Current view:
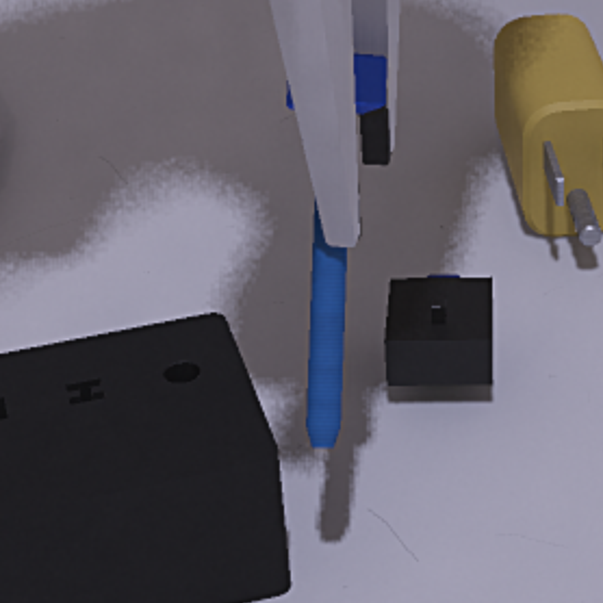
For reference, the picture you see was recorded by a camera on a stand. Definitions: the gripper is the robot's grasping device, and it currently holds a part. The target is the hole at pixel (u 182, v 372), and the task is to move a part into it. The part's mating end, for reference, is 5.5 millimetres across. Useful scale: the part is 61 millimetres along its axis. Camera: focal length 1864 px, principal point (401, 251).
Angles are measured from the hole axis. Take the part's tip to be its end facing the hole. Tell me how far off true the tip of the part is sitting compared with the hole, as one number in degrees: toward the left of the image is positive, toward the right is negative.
8°
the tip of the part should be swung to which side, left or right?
right
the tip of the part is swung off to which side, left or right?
left
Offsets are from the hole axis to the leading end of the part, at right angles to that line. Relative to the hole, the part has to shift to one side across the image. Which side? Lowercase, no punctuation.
left
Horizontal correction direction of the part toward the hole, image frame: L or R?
L
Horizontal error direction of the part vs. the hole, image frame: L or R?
R
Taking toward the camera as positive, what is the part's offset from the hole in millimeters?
27 mm
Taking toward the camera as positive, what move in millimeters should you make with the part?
-27 mm
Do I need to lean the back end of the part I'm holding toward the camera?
Yes.
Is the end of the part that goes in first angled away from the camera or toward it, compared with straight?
toward
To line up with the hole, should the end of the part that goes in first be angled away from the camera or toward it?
away
